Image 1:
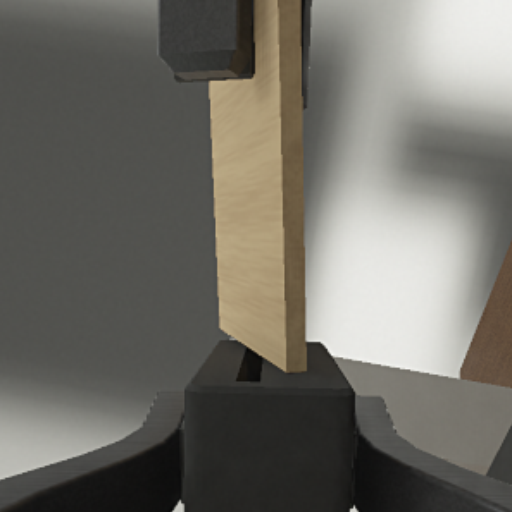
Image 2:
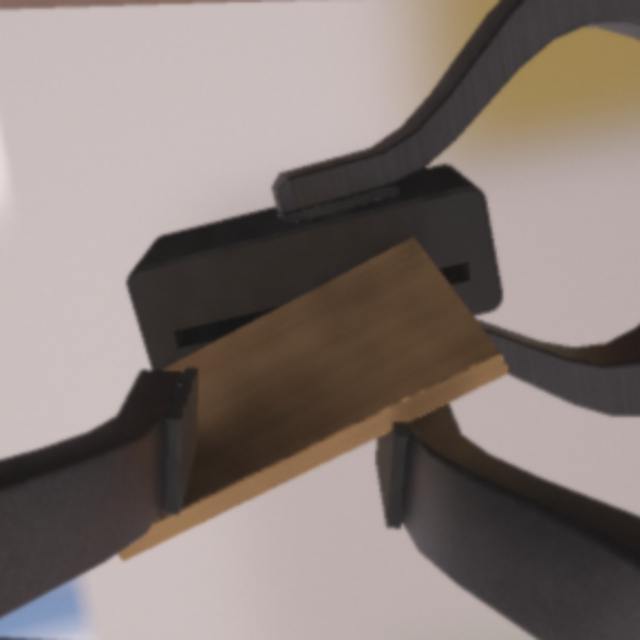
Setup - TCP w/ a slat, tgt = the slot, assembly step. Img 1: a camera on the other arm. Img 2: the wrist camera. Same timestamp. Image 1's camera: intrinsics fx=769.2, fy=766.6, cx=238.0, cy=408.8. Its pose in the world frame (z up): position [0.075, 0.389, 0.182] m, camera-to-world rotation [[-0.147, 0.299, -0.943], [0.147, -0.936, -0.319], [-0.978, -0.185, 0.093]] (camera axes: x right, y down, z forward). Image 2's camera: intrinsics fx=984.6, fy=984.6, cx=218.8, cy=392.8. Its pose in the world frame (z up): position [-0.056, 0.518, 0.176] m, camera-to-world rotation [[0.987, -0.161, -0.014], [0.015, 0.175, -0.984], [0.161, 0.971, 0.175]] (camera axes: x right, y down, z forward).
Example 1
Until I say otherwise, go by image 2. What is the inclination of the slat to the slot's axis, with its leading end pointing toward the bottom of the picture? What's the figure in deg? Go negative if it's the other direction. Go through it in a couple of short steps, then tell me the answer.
Leading end at (281, 315)
50 mm back along its center line: (300, 445)
If it were straight, that would be at (271, 429)
The difference has a component of 15.6 px toward the bottom of the picture
At about 8.1 px/mm, that's 15.6 / 8.1 = 1.9 mm
Its rear end leans asin(1.9 / 50) = 2° that way, so its leading end points toward the top of the picture
So: -2
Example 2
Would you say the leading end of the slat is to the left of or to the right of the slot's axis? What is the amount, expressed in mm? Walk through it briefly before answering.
Leading end at (281, 315), slot at (319, 306)
Gap along the axis ≈ 1.1 mm
Pushed straight in, it lands at (281, 313)
Its miss has a component of 37.4 px left
Scale that way ≈ 6.17 px/mm
Offset = 37.4 / 6.17 = 6.1 mm
So: Left, 6.1 mm
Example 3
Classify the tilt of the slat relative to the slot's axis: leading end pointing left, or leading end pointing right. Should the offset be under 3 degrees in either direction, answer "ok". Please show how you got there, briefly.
Leading end at (281, 315)
50 mm back along its center line: (300, 445)
If it were straight, that would be at (271, 429)
The difference has a component of 28.4 px right
At about 8.75 px/mm, that's 28.4 / 8.75 = 3.2 mm
Its rear end leans asin(3.2 / 50) = 4° that way, so its leading end points left
So: Left
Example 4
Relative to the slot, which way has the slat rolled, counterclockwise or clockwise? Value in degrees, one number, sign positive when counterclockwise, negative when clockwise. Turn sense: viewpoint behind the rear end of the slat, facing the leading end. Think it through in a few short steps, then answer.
Across its leading end, its midline runs from (153, 383) to (417, 244)
Matched to the slot, that would run from (138, 351) to (429, 278)
So it's rolled about 14° counterclockwise
So: 14
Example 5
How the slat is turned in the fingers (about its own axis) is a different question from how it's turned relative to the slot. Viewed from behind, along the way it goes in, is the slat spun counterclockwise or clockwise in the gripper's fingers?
counterclockwise
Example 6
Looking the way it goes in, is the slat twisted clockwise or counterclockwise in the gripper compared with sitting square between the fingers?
It's twisted counterclockwise in the gripper.
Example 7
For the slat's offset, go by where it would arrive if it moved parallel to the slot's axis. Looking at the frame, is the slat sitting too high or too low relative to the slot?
Too low
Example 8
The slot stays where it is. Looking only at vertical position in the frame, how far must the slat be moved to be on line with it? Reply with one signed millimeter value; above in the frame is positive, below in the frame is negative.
+1.4 mm
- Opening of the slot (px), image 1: (253, 358)
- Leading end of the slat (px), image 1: (255, 347)
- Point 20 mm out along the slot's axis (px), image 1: (255, 226)
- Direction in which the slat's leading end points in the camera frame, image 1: [0.04, 0.97, 0.24]
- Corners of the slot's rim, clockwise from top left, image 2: (173, 331), (468, 261), (471, 280), (178, 348)
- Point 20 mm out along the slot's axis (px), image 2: (321, 341)
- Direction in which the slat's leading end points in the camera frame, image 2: [0.02, -0.37, 0.93]
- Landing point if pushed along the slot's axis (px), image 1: (255, 353)
